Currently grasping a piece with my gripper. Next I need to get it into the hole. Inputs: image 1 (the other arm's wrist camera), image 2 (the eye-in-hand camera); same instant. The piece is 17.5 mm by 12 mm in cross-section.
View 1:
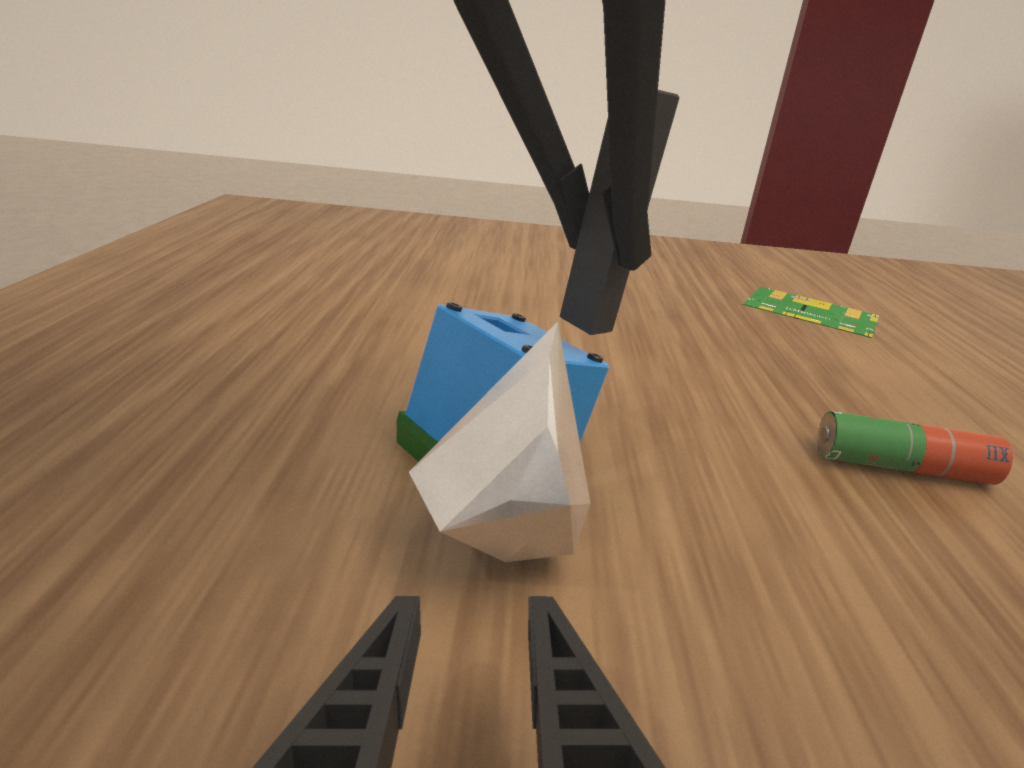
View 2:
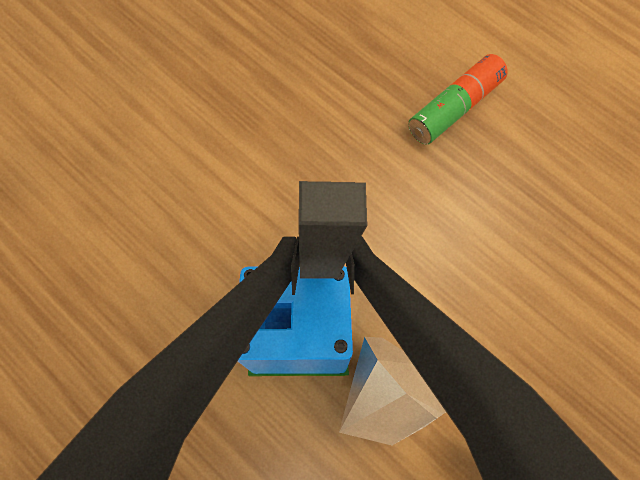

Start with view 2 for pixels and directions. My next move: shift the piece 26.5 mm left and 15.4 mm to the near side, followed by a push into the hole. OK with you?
No. Tilt the piece's back end 13.0° to the far side, pivoting on its tip. Then make that move, and guide it straight in.
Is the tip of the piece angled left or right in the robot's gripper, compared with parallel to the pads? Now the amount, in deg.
Left, 3.4°
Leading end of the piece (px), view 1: (585, 325)
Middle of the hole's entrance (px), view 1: (501, 324)
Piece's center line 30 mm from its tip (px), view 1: (605, 249)
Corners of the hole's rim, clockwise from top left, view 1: (475, 314), (499, 318), (528, 334), (504, 330)
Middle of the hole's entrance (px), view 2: (272, 315)
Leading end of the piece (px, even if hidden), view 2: (318, 266)
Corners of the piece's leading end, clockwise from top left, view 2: (301, 255), (334, 256), (334, 277), (301, 277)
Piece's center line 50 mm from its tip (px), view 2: (324, 238)
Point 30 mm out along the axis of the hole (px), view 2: (262, 294)
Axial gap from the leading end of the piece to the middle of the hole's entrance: 10.2 mm
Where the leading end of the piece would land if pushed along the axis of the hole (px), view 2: (318, 274)
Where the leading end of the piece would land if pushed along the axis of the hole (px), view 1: (576, 349)
